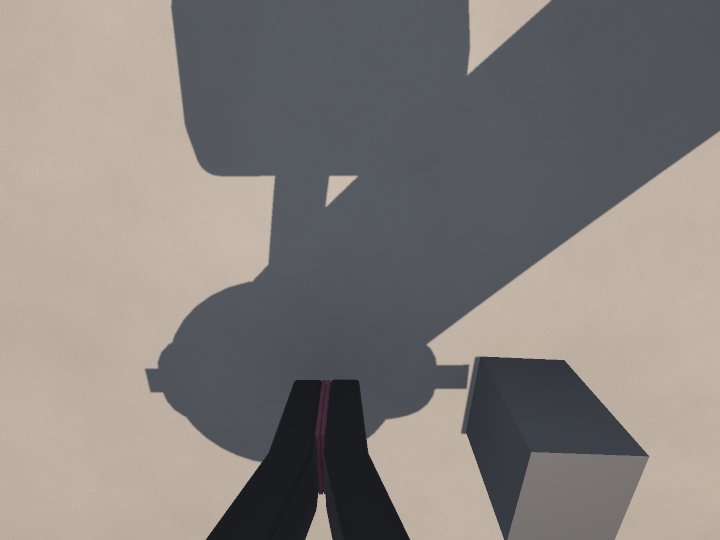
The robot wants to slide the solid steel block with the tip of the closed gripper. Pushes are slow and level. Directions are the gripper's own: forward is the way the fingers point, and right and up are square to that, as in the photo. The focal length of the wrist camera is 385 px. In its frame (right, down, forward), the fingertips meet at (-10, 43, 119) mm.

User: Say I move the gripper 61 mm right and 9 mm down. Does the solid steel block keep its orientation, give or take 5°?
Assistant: Yes.

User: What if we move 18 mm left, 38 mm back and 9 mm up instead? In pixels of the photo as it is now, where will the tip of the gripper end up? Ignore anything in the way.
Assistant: (225, 499)

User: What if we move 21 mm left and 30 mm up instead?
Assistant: (250, 322)
